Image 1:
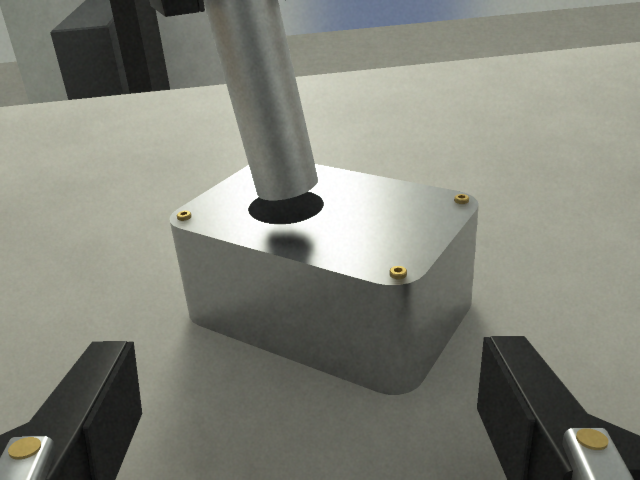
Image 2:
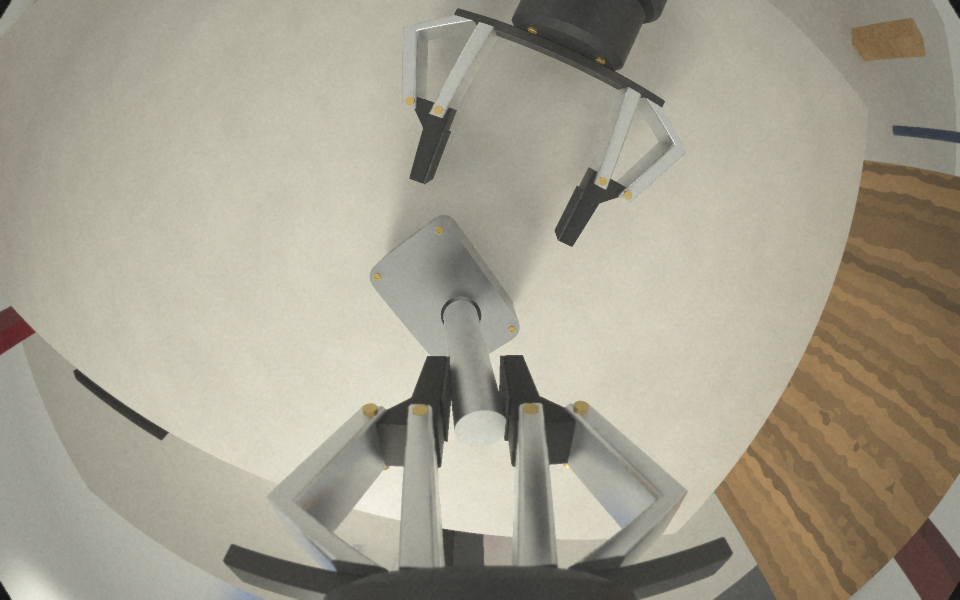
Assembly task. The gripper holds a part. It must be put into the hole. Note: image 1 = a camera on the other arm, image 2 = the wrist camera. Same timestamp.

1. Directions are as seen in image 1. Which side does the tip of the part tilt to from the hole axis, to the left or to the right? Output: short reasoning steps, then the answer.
Tip at (287, 186)
30 mm back along its center line: (260, 80)
If it were straight, that would be at (277, 79)
The difference has a component of 16.3 px to the left
At about 3.93 px/mm, that's 16.3 / 3.93 = 4.1 mm
Its rear end leans asin(4.1 / 30) = 8° that way, so its tip points to the right
Final answer: right
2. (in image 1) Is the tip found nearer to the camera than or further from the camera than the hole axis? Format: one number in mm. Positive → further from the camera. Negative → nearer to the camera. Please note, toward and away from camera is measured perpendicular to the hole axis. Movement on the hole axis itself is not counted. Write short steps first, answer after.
Image 1: tip at (287, 186), hole at (286, 205)
Image 2: tip at (460, 315), hole at (460, 315)
Let g be the gap along the axis, d the offset away from image 1's camera, and s the offset to the right in image 1
s ≈ 0.9 mm
In image 1 it looks 5.4 mm out along the axis: 0.89 g + 0.45 d = 5.4
In image 2 it looks 0.1 mm out along the axis: 0.39 g + 0.9 d - 0.21 s = 0.1
Solving: g = 7.6 mm, d = -3.0 mm
Final answer: -3.0
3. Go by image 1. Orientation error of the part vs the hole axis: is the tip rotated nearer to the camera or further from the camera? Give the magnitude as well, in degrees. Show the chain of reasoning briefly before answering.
Tip at (287, 186)
30 mm back along its center line: (260, 80)
If it were straight, that would be at (277, 79)
The difference has a component of 1.8 px further from the camera
At about 1.08 px/mm, that's 1.8 / 1.08 = 1.7 mm
Its rear end leans asin(1.7 / 30) = 3° that way, so its tip points nearer to the camera
Final answer: nearer, 3°
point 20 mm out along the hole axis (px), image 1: (279, 140)
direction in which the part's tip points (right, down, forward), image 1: [0.20, 0.87, 0.45]
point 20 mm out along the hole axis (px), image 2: (459, 331)
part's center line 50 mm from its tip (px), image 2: (471, 375)
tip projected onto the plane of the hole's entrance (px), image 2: (460, 310)
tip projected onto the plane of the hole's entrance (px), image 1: (289, 210)
